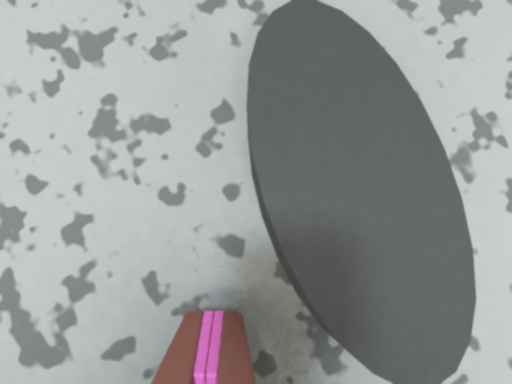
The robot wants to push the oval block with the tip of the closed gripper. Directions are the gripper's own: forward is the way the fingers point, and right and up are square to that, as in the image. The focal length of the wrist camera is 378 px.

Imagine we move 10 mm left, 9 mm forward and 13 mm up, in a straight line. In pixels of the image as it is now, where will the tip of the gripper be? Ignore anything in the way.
(177, 256)

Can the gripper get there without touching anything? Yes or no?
Yes
